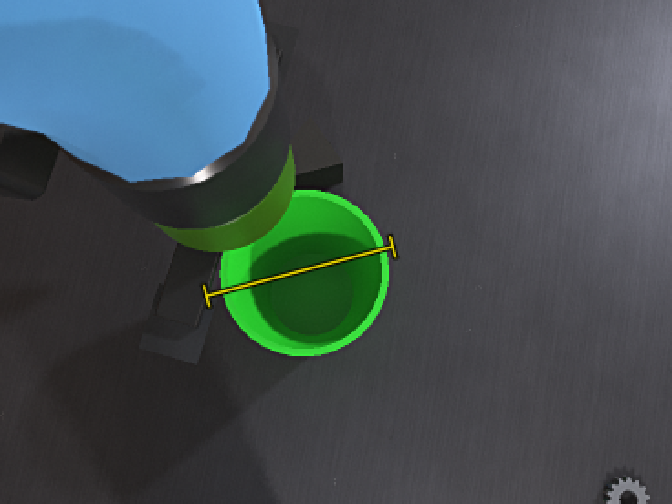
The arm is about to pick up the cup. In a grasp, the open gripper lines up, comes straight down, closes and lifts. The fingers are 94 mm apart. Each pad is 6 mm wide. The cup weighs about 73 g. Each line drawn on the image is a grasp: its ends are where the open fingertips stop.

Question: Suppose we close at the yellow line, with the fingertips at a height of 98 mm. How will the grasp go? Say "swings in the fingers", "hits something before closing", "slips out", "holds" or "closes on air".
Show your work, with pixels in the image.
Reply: Open fingertips: (206, 295) and (392, 246)
Way in: clear.
Between the pads: nothing. They close 3 mm short of it.
Answer: closes on air
